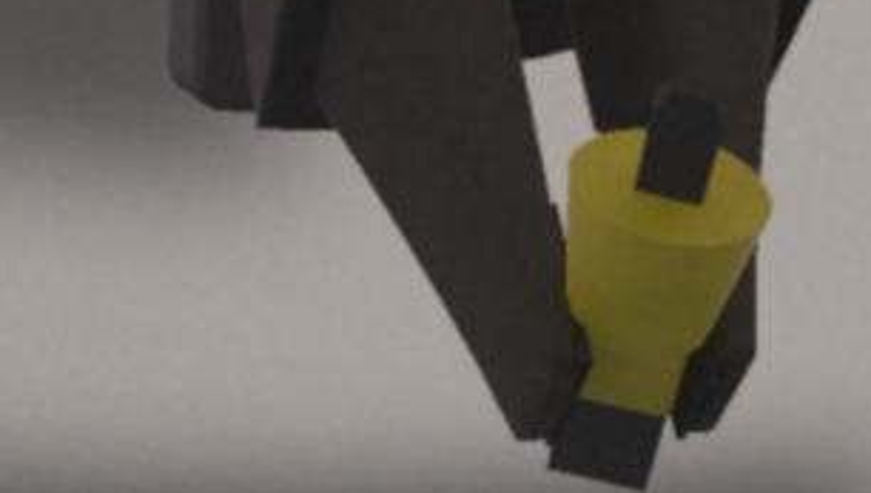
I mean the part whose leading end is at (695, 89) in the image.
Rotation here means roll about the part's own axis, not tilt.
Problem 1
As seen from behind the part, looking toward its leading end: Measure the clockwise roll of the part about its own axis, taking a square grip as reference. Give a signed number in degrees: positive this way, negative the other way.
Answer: -23
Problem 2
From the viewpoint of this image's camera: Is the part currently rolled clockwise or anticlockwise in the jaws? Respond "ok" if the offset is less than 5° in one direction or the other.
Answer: Clockwise
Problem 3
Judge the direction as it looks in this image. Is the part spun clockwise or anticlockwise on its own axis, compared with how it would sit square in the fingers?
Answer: Clockwise
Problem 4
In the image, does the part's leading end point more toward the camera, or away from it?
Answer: Toward
